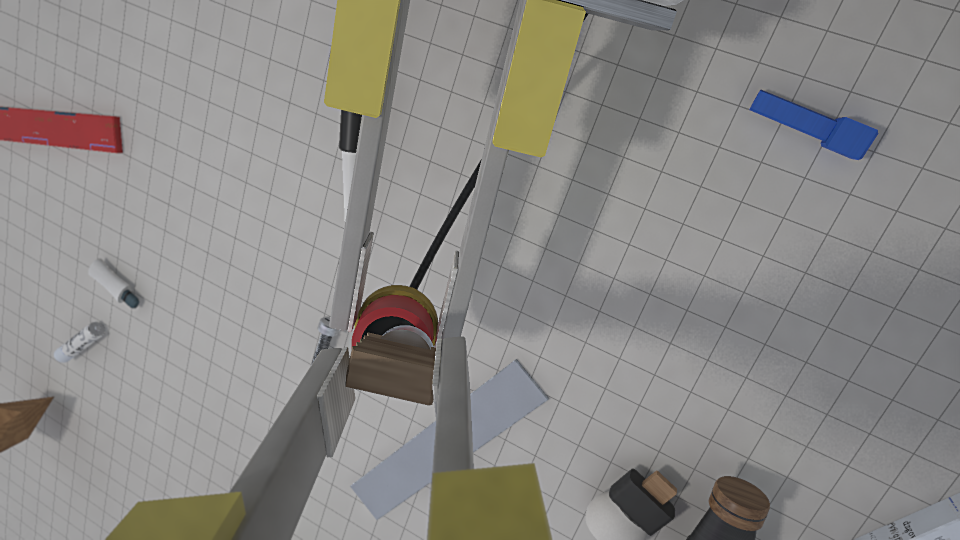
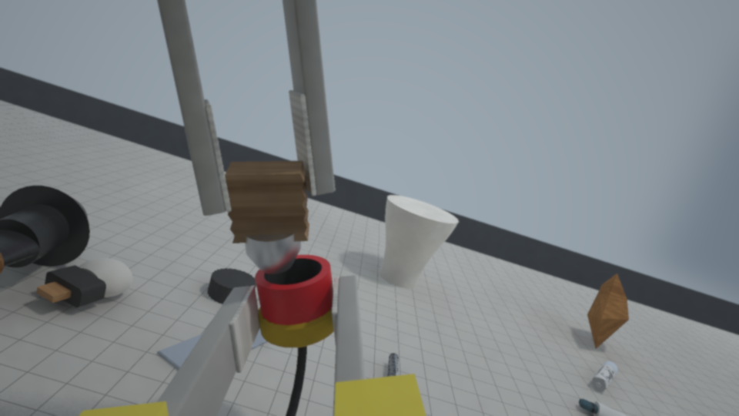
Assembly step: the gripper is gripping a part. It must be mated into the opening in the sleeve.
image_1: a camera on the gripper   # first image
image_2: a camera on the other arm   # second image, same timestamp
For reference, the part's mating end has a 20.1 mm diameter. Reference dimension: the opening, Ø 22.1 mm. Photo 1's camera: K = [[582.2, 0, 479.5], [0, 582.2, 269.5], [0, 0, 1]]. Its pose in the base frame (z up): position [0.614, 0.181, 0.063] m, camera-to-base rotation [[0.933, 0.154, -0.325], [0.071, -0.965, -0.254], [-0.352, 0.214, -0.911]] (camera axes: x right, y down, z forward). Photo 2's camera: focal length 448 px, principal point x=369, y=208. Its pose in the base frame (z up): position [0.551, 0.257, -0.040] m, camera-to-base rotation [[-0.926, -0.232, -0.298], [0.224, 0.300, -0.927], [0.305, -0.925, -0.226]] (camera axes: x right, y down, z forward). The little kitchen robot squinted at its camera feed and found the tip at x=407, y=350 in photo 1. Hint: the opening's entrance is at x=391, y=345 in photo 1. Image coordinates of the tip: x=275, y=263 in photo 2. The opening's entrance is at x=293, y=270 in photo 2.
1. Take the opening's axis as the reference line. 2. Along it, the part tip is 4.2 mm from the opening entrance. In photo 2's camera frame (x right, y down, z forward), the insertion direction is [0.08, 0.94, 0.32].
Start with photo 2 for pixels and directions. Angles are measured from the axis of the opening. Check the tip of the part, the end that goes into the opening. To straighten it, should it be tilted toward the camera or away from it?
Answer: Toward the camera
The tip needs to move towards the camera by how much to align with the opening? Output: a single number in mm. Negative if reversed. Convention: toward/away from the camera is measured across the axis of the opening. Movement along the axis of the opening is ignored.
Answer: -0.1
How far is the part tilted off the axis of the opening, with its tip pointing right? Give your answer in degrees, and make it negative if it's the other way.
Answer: -3
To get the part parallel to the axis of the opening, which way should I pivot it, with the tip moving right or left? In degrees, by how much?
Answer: Right, 3°
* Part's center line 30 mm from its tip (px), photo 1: x=395, y=370
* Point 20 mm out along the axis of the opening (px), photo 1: x=385, y=369
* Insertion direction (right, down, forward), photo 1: [-0.04, -0.26, 0.97]
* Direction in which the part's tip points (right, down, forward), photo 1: [0.00, -0.06, 1.00]
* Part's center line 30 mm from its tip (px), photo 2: x=267, y=192
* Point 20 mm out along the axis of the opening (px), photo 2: x=285, y=221
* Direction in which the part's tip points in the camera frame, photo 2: [-0.01, 0.87, 0.49]
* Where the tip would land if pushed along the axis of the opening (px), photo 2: x=277, y=273
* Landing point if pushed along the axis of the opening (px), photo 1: x=408, y=345
